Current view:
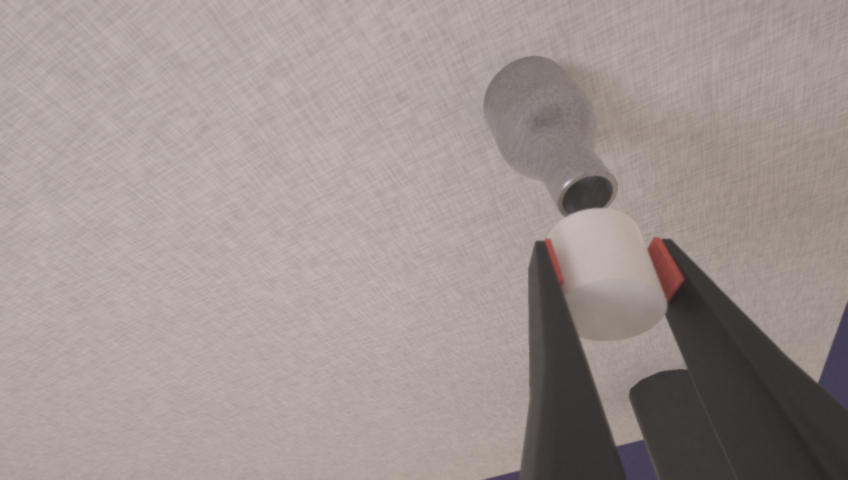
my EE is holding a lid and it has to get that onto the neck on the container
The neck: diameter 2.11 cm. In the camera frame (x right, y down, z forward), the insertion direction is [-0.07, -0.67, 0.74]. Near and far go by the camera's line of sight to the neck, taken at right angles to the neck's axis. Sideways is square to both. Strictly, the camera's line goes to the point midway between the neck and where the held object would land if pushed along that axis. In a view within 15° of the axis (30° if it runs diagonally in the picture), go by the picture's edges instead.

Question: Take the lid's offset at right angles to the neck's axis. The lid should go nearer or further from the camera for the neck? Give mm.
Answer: Further, 10.0 mm.

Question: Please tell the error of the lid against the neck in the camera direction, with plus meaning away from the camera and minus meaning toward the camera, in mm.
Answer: -10.0 mm
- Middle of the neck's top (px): [587, 197]
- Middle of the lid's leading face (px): [591, 241]
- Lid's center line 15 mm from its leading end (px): [601, 281]
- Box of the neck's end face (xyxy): [557, 171, 617, 219]
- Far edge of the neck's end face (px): [597, 214]
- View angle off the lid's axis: 45 degrees
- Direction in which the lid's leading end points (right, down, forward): [0.13, -0.69, 0.72]
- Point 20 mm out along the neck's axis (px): [611, 235]
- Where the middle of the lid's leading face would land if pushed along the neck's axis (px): [560, 187]
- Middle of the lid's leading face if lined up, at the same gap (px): [622, 251]
